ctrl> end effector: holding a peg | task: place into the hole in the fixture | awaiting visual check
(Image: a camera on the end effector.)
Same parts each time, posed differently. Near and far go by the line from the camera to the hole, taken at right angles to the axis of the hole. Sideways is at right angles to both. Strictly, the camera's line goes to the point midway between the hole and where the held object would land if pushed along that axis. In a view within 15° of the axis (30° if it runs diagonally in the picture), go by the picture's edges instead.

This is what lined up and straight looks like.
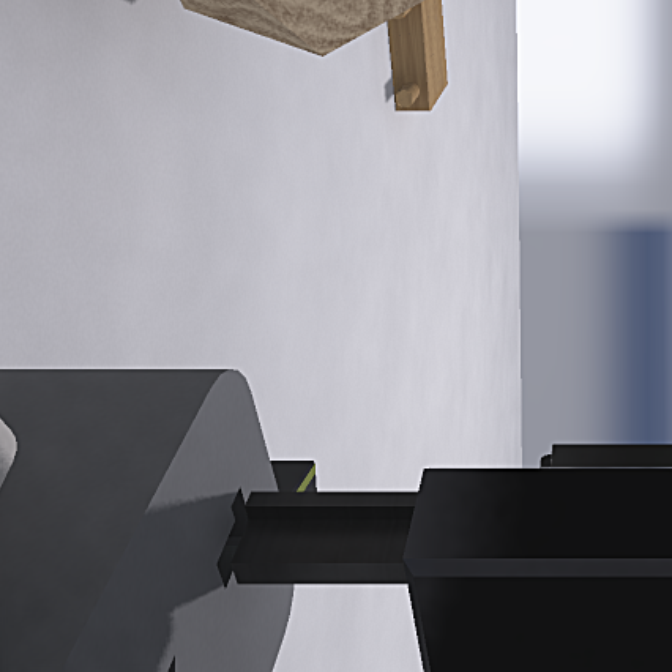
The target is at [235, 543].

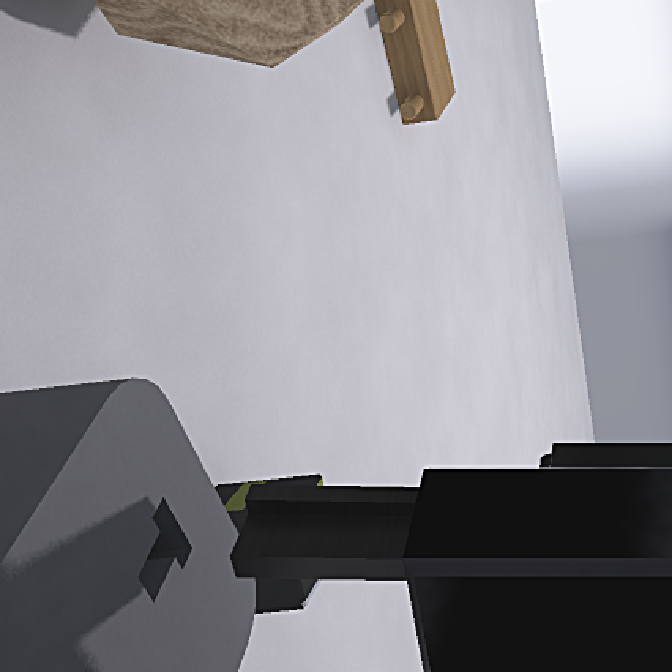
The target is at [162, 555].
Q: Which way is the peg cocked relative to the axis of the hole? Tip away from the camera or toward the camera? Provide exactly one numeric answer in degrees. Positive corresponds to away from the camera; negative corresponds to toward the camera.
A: -7

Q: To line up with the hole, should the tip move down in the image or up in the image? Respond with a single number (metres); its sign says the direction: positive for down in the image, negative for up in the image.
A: 0.001

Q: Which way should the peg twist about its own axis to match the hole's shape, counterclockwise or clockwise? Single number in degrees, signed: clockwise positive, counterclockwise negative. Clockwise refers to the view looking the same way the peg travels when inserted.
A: 0

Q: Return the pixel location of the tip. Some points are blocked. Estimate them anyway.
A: [245, 536]

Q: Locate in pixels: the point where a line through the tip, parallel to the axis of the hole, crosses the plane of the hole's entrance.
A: [175, 543]

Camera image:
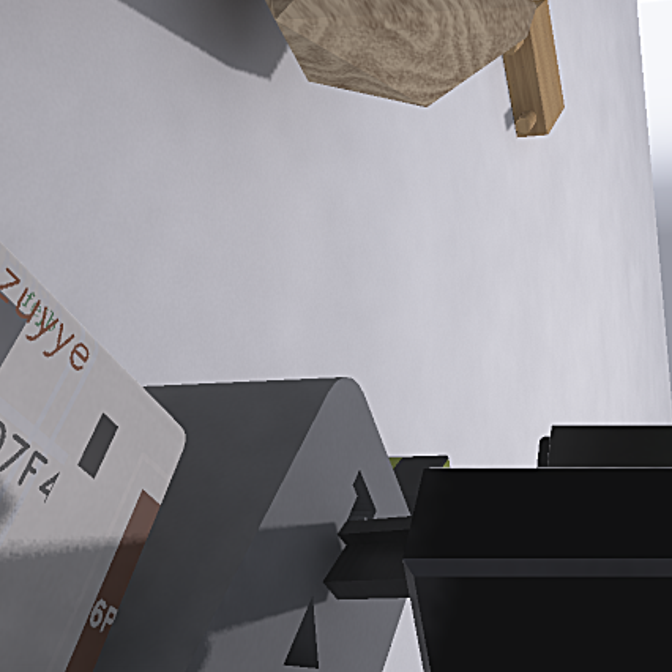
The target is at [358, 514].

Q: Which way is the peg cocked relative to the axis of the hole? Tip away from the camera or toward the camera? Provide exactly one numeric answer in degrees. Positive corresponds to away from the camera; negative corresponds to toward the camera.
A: 21

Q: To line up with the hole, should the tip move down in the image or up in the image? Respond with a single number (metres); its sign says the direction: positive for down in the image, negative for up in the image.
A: -0.007

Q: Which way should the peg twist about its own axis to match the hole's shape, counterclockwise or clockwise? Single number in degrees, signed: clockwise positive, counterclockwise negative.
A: -1

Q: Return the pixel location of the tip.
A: [346, 565]

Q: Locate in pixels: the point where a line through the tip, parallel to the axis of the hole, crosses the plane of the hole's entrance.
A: [335, 565]

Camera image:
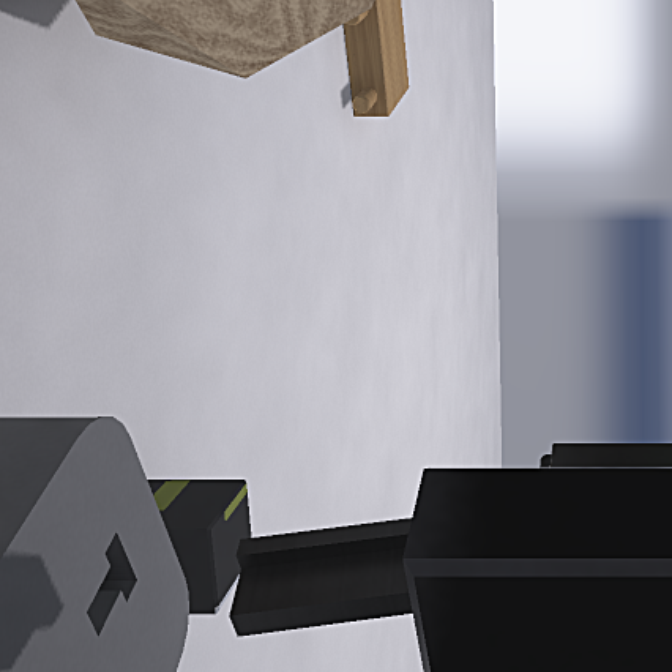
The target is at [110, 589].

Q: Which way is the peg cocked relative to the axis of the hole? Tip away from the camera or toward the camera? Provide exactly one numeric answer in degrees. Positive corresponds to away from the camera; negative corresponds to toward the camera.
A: -2

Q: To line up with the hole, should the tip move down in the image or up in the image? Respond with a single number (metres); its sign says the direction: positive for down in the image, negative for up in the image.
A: -0.001

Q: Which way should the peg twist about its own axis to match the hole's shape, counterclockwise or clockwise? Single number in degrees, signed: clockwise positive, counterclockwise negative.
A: -1

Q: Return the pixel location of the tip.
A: [241, 593]

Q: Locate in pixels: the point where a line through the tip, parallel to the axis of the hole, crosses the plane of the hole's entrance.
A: [91, 594]

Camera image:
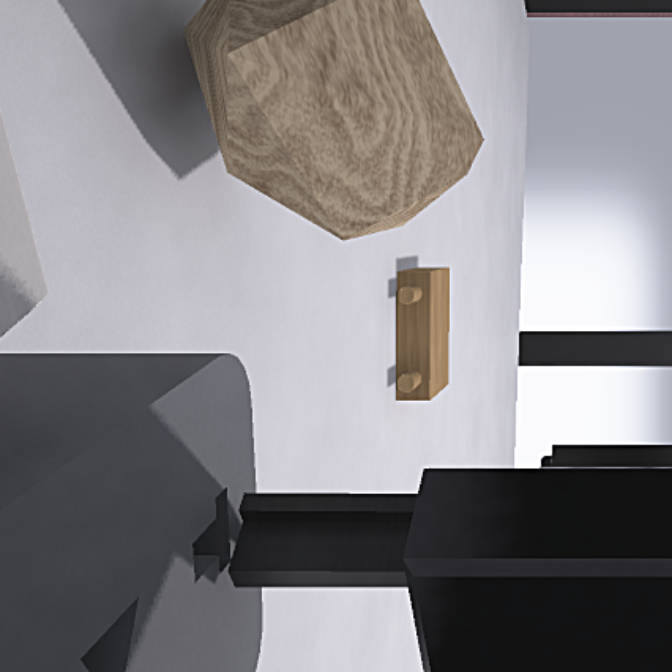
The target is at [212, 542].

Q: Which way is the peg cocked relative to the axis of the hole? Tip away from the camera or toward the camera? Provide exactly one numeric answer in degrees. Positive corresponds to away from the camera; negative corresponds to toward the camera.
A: -3

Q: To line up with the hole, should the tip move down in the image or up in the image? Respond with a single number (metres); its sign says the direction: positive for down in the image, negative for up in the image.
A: 0.000

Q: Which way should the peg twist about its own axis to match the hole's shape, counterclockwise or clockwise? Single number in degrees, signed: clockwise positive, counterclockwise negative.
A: 34

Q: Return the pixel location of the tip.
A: [241, 544]

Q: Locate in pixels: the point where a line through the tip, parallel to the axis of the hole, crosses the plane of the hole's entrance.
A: [225, 544]

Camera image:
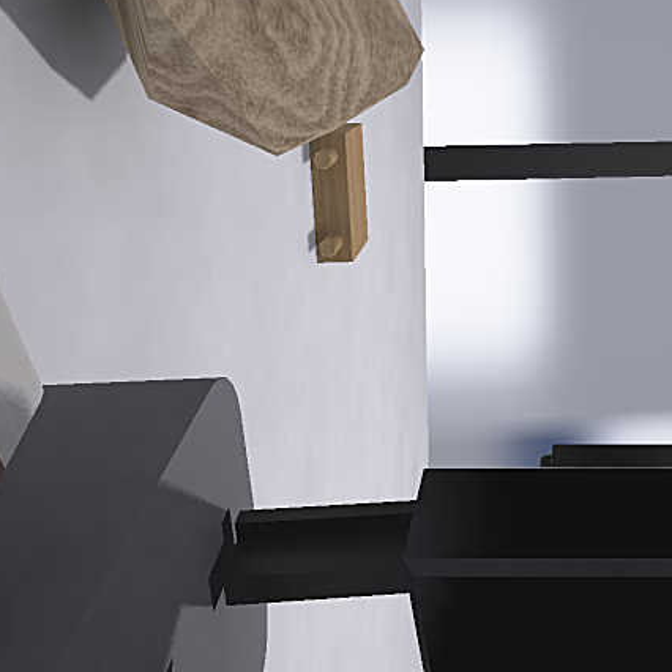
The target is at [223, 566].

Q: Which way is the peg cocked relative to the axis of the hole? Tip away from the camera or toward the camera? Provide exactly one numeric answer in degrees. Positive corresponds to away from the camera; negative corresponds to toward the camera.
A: 0

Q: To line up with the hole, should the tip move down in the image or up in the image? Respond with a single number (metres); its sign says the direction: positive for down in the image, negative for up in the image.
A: 0.000

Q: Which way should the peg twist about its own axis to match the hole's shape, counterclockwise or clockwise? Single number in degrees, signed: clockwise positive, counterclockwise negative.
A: 0

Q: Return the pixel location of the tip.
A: [234, 565]

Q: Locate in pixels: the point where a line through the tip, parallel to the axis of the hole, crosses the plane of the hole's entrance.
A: [223, 566]

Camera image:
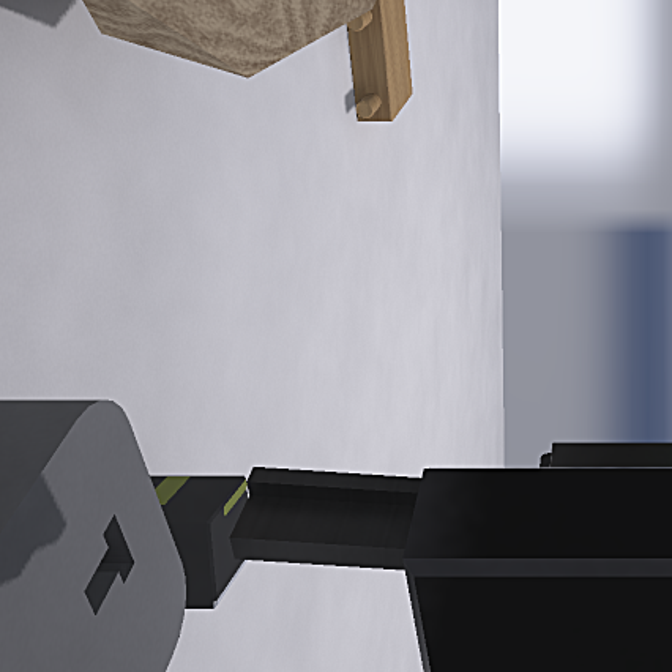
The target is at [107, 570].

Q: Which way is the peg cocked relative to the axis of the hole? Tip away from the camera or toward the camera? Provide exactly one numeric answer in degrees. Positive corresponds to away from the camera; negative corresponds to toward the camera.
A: -2

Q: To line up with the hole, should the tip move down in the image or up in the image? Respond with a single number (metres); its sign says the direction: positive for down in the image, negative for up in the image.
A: 0.006

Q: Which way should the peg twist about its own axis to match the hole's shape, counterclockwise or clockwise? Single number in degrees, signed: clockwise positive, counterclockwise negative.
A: 0

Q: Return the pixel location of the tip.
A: [245, 518]

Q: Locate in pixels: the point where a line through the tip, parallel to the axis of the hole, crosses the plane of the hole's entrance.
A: [95, 518]

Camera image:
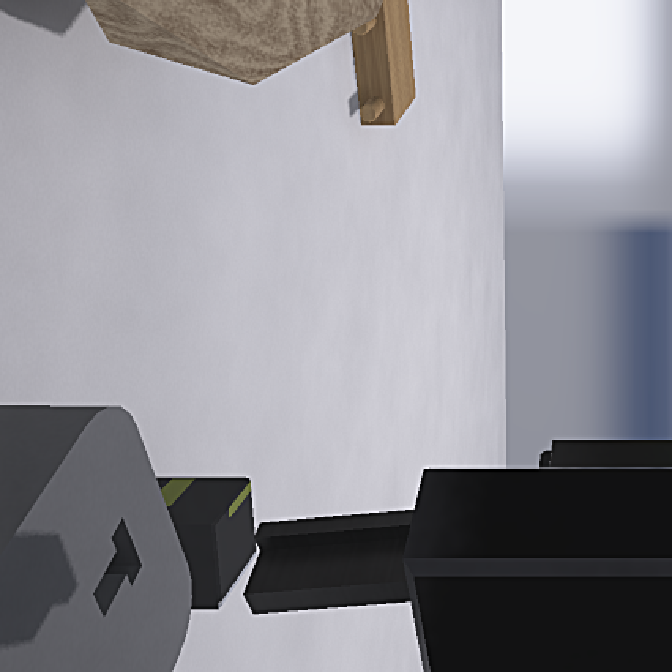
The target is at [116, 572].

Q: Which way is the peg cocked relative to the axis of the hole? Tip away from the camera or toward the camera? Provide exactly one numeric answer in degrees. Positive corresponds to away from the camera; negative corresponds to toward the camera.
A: 6

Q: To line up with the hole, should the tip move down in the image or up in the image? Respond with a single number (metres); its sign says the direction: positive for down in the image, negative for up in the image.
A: 0.000

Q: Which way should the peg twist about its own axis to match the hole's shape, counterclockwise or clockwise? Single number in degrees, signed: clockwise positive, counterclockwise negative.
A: 0

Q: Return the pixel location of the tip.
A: [259, 573]

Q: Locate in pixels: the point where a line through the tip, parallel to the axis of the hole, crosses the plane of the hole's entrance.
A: [109, 573]
